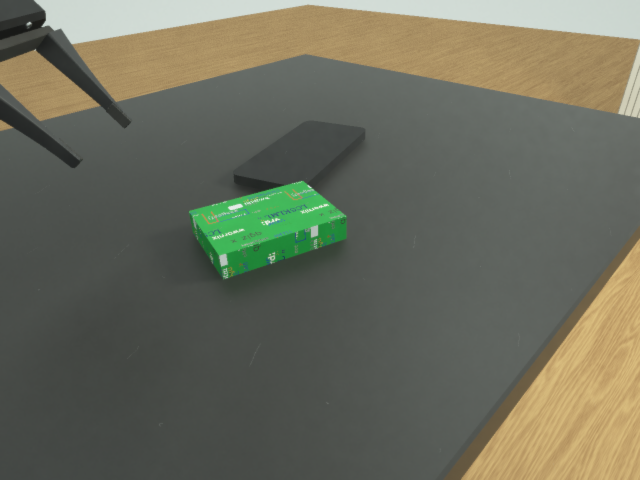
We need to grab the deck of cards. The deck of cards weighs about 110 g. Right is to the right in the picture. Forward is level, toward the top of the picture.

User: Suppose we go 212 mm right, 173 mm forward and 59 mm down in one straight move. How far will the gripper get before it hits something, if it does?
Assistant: All the way
